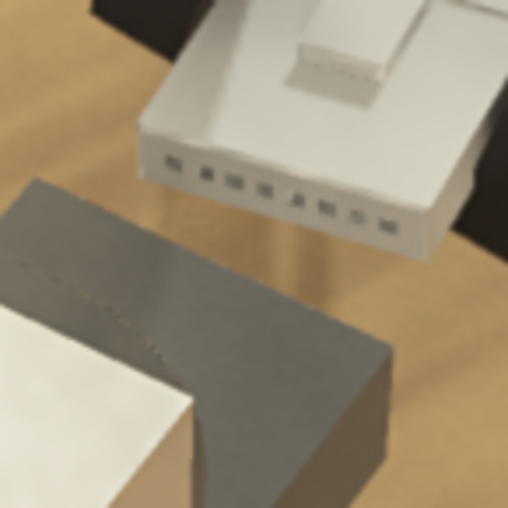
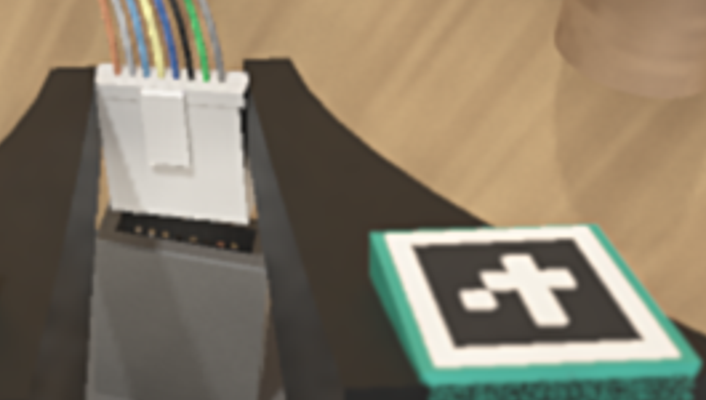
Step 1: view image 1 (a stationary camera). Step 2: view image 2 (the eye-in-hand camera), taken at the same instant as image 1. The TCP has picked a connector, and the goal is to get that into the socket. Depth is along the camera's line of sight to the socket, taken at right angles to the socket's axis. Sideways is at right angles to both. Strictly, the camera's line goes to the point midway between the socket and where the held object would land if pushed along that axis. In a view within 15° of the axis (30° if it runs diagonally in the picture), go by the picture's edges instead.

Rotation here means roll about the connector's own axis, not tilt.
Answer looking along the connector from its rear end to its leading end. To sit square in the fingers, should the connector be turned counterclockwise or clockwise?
Counterclockwise

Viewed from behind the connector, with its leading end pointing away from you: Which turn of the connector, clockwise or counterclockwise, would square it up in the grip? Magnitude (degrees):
18 degrees counterclockwise

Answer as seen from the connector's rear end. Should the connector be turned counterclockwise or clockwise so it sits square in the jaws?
Counterclockwise

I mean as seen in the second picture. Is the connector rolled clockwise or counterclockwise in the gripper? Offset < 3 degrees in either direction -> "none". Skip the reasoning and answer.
Clockwise
